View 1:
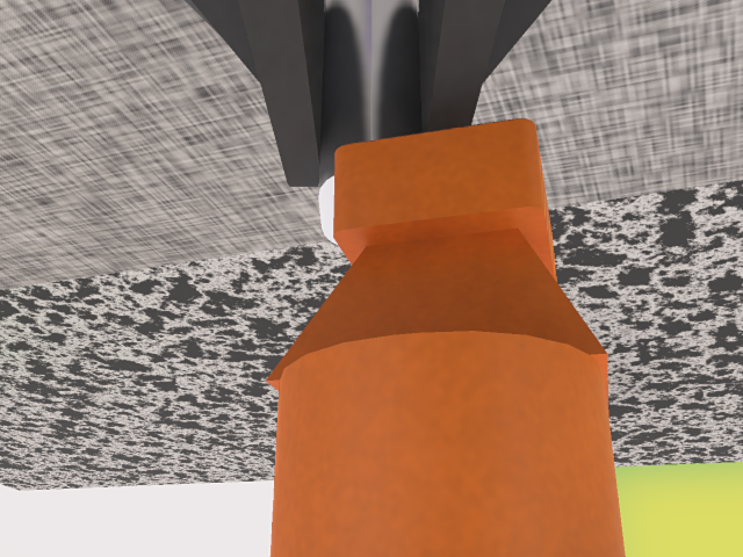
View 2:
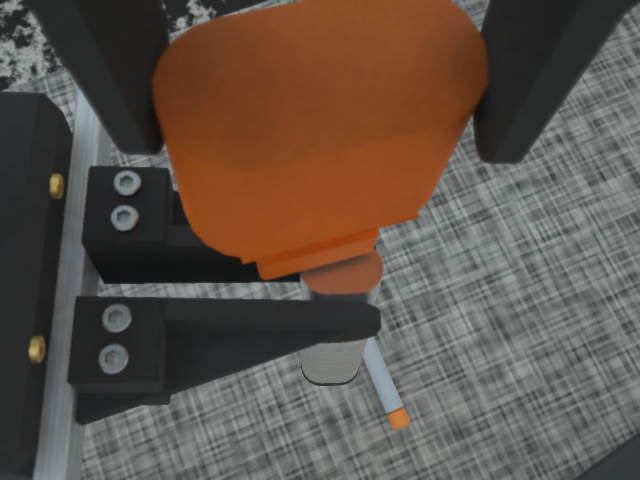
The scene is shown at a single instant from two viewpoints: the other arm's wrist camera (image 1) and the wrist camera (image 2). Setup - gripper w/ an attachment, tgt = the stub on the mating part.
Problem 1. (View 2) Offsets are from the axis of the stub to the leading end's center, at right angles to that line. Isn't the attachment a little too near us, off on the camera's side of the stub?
No
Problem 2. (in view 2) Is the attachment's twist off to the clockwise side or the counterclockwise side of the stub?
counterclockwise
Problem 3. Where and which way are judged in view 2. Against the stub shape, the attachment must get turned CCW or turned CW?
CW
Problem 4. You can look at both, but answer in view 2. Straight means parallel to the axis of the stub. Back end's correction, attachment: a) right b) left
b
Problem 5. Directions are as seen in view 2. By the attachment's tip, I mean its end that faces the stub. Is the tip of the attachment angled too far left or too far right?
Too far left
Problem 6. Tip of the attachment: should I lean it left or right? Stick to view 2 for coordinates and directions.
Right.
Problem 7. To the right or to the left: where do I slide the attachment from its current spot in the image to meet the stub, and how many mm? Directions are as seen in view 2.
To the right, 8 mm
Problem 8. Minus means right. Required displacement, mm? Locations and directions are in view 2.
-8 mm
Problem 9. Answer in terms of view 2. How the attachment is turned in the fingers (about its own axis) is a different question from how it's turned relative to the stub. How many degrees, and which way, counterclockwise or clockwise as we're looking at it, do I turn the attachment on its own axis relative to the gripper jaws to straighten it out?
18 degrees clockwise
